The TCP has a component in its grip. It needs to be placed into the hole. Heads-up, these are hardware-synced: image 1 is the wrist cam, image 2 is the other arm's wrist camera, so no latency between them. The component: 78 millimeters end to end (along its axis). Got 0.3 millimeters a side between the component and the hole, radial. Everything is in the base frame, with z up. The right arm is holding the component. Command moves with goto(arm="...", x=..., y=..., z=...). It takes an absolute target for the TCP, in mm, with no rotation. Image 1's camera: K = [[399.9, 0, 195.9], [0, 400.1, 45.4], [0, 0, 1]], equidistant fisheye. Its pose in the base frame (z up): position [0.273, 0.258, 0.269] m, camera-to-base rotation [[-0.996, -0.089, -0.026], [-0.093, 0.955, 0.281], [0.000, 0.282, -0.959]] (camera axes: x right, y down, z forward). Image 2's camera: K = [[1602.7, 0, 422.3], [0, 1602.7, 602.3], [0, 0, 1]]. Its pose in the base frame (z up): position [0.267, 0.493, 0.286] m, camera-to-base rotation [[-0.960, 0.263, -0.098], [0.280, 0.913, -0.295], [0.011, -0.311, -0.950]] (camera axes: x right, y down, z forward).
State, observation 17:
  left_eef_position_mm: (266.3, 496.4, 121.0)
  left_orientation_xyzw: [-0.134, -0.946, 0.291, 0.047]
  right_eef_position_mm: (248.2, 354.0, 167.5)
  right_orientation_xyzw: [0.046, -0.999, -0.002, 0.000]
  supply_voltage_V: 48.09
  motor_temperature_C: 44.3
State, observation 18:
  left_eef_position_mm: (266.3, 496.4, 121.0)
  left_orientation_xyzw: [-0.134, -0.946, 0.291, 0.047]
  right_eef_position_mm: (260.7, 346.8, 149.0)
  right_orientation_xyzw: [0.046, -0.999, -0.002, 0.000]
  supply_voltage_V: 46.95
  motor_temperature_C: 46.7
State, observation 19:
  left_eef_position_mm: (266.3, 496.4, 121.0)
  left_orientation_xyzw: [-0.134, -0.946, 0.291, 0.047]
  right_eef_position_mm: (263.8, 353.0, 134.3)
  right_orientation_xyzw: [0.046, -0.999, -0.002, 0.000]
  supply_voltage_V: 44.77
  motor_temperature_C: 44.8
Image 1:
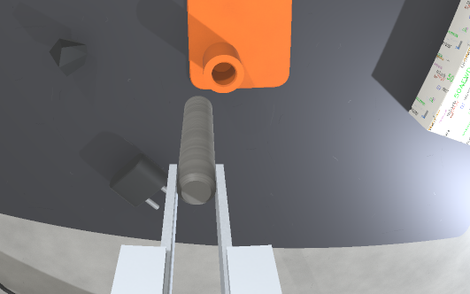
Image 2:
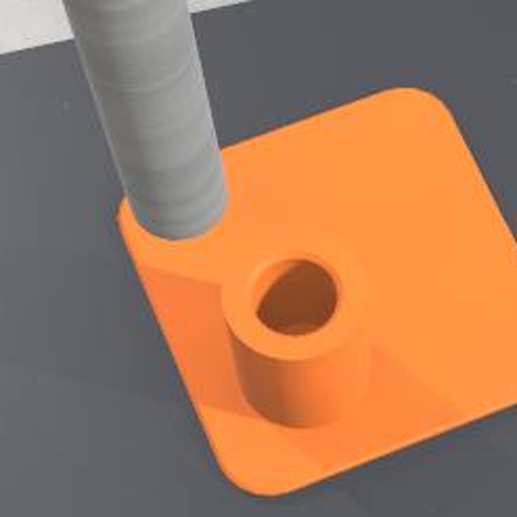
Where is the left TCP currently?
(266.3, 496.4, 121.0)
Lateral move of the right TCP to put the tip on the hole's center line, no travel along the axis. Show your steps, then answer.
Now at (263.8, 353.0, 134.3)
Move by (-16.6, -4.4, 0.0)
x: 263.8 - 16.6 = 247.2
y: 353.0 - 4.4 = 348.6
z: 134.3 + 0.0 = 134.3
Answer: goto(arm="right", x=247.2, y=348.6, z=134.3)
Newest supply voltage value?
44.77 V
